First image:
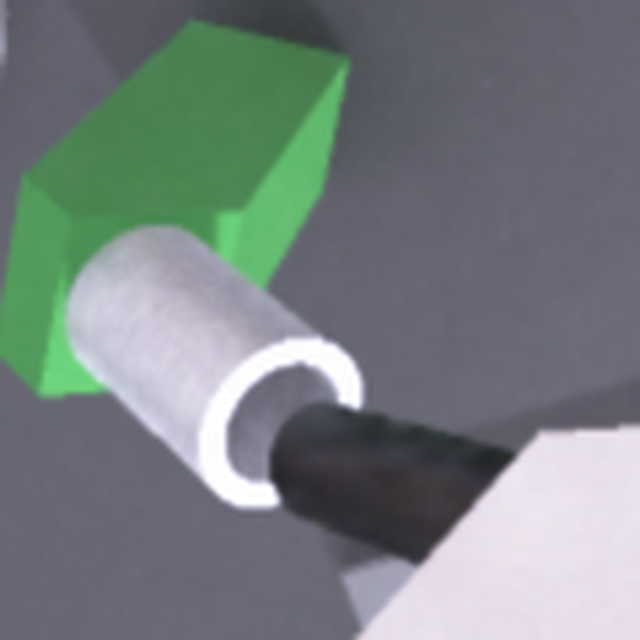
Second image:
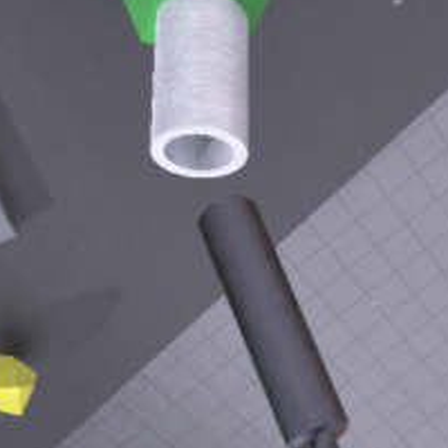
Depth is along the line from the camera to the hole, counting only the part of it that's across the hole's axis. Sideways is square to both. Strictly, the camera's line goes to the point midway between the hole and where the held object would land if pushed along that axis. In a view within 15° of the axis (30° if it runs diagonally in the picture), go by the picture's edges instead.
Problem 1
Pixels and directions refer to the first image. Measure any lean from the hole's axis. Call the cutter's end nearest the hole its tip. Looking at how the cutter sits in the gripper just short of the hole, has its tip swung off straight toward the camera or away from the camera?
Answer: Its tip has swung 19° away from the camera.
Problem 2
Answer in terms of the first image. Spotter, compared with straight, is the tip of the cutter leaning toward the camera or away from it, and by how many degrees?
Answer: Away from the camera, 19°
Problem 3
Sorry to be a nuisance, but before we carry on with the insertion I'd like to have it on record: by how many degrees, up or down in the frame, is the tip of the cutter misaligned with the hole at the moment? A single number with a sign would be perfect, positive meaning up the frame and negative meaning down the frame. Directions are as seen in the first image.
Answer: -9°
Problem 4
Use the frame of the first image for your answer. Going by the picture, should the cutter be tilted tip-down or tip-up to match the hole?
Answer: tip-up
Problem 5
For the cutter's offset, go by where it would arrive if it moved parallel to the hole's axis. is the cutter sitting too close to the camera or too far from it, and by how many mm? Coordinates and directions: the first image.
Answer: too close to the camera, 5.0 mm
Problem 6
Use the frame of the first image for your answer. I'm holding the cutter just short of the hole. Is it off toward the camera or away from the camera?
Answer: It's off toward the camera.
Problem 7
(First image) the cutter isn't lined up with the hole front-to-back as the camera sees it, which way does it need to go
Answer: back, away from the camera
